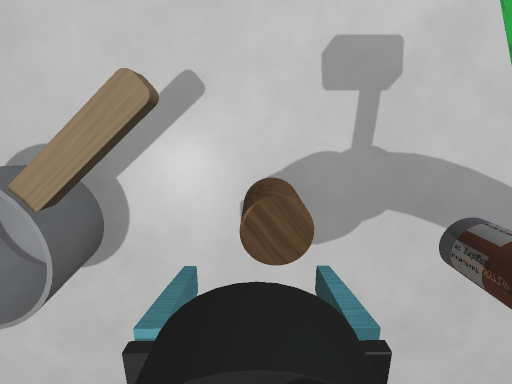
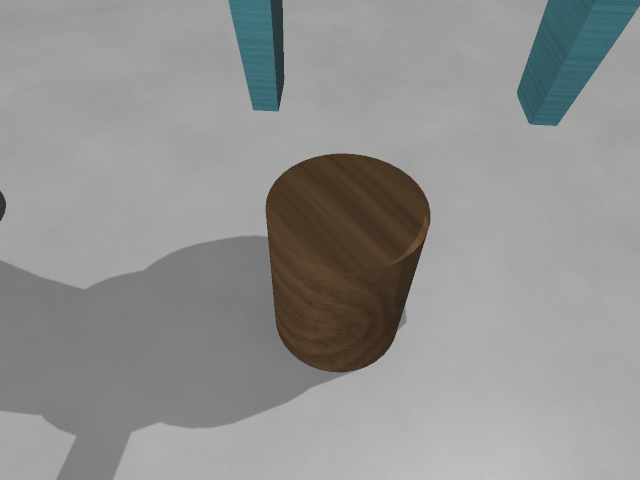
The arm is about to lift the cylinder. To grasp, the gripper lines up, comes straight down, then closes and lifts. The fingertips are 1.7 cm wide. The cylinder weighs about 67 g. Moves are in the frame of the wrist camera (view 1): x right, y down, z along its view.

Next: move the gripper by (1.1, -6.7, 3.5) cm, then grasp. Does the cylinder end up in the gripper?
No

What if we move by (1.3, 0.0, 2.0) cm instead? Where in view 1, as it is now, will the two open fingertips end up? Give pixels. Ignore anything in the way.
(224, 267) and (328, 266)

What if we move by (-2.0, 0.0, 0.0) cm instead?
(163, 278) and (281, 277)
